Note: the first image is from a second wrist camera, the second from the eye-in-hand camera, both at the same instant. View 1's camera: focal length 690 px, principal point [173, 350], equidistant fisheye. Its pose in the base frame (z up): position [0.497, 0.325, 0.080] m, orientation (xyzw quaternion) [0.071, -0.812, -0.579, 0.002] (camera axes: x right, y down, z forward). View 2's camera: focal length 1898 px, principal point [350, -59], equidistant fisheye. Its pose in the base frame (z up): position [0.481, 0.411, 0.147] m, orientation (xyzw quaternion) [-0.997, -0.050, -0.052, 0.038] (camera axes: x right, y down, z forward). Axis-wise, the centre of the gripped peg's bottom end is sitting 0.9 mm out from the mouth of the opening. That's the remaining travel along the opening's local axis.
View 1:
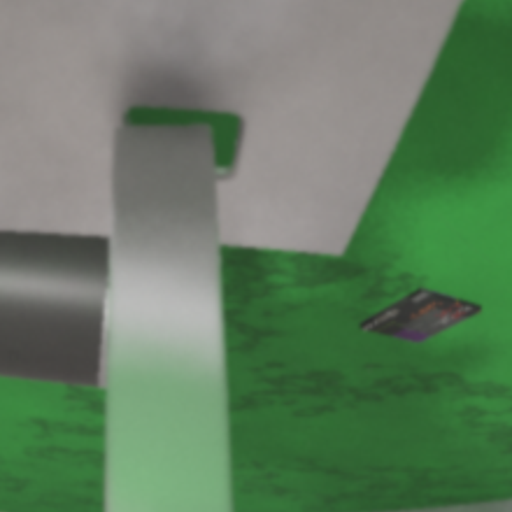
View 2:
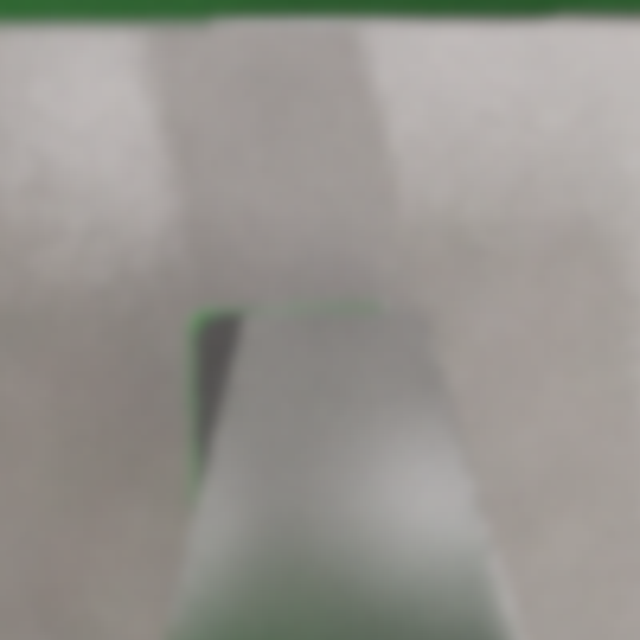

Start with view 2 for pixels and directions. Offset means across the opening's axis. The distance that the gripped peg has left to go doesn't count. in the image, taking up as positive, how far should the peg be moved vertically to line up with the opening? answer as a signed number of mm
-1.1 mm
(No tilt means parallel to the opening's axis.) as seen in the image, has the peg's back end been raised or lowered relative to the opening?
it's been lowered.
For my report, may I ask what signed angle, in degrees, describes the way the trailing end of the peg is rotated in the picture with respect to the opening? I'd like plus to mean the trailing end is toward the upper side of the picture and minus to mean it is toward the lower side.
-2.9°
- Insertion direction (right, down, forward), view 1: [0.08, -0.94, 0.33]
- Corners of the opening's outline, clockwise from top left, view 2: [194, 316], [401, 311], [403, 512], [198, 518]
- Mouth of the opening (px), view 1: [182, 145]
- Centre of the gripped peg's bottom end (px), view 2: [337, 400]
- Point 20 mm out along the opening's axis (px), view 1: [168, 300]
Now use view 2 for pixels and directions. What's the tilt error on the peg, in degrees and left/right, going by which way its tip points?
5.5° right
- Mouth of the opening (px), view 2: [300, 416]
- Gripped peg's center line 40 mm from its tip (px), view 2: [341, 617]
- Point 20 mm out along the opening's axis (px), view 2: [332, 485]
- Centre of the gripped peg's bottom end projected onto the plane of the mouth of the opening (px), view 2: [335, 398]
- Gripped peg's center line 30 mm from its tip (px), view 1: [167, 399]
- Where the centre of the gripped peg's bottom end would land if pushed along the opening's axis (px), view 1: [164, 149]
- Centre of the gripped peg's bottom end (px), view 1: [163, 155]
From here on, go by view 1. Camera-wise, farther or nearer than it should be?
Farther
